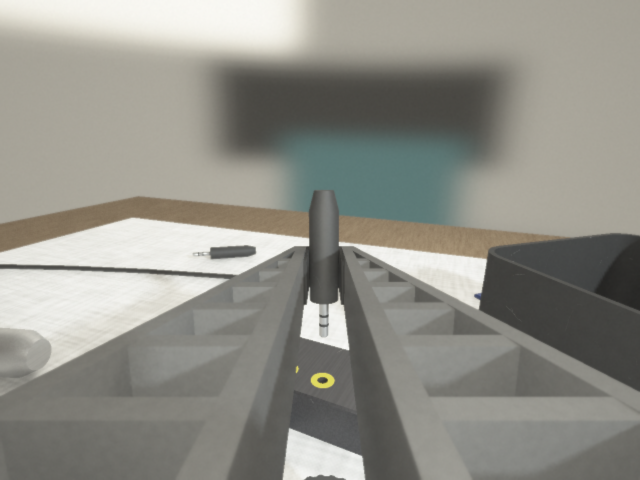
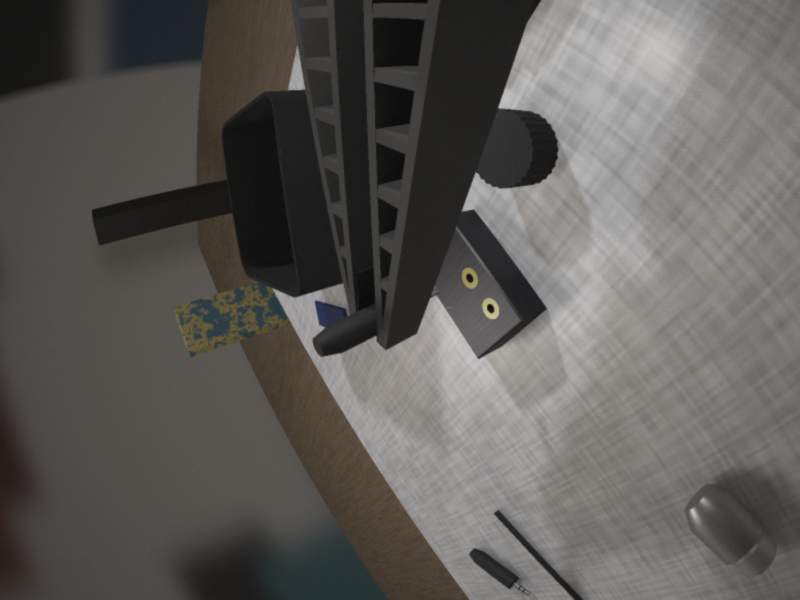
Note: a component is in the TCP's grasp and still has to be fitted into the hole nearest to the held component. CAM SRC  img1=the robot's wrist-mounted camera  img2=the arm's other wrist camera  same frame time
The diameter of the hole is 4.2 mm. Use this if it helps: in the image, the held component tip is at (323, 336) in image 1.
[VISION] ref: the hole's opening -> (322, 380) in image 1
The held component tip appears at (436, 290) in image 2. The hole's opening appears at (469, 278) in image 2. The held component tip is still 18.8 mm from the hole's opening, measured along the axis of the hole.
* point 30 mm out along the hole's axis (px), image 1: (324, 308)
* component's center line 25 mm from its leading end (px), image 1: (323, 269)
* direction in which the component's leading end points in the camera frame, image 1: [0.00, 0.98, 0.20]
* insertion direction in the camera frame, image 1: [-0.03, 0.96, 0.29]
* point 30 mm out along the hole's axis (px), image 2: (414, 297)
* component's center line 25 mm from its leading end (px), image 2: (384, 315)
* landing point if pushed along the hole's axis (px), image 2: (469, 278)
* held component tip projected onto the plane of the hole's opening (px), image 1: (322, 380)
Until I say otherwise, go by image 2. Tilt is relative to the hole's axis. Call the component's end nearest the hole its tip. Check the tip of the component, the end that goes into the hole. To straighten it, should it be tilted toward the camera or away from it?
Away from it
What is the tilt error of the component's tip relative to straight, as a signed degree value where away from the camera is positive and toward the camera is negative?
-3.0°
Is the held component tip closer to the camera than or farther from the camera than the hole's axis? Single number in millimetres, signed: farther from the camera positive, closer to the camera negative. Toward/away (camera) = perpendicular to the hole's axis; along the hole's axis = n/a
0
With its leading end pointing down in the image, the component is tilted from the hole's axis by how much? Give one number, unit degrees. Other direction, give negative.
-5.2
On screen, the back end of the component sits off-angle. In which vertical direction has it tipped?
Down
